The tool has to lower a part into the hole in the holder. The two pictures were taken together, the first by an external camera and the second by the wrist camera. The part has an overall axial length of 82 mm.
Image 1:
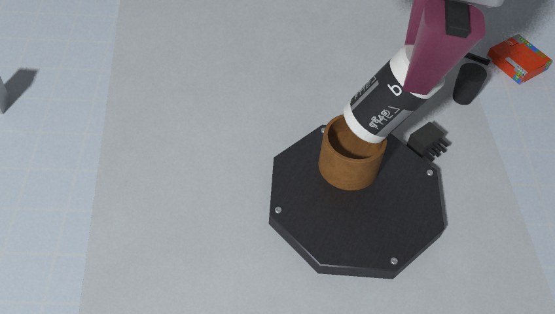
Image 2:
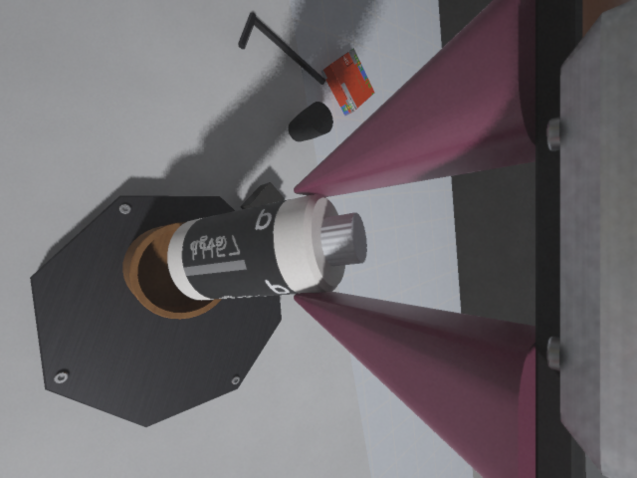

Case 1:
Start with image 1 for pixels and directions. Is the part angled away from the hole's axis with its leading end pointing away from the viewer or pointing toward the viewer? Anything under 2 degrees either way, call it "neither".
Toward

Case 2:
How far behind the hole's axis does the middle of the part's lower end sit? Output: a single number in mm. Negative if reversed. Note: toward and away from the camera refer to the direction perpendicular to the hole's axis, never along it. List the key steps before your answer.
Image 1: leading end at (362, 123), hole at (355, 136)
Image 2: leading end at (200, 259), hole at (187, 270)
Let g be the gap along the axis, d the offset away from image 1's camera, and s the offset to the right in image 1
s ≈ 2.9 mm
In image 1 it looks 11.1 mm out along the axis: 0.65 g + 0.76 d = 11.1
In image 2 it looks -6.7 mm across the axis (down is positive): -0.97 d - 0.22 s = -6.7
Solving: g = 9.8 mm, d = 6.2 mm
=> 6.2

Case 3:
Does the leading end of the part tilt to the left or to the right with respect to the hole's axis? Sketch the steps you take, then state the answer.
Leading end at (362, 123)
30 mm back along its center line: (387, 99)
If it were straight, that would be at (369, 97)
The difference has a component of 18.5 px to the right
At about 1.38 px/mm, that's 18.5 / 1.38 = 13.4 mm
Its back end leans asin(13.4 / 30) = 27° that way, so its leading end points to the left
=> Left
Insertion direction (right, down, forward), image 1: [-0.05, 0.60, 0.80]
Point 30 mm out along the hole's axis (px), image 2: (204, 275)
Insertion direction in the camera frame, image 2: [-0.62, 0.00, 0.78]
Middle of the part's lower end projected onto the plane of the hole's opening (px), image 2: (194, 258)
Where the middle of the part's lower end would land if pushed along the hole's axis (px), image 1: (360, 132)

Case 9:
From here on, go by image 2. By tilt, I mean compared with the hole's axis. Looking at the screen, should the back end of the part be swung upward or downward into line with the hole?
downward

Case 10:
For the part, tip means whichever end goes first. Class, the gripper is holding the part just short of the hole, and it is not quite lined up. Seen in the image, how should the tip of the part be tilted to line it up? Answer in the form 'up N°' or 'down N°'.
up 7°

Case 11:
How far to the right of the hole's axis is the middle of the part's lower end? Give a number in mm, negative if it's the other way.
3.6

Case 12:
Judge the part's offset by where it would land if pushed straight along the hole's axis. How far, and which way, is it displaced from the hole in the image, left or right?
3.6 mm right
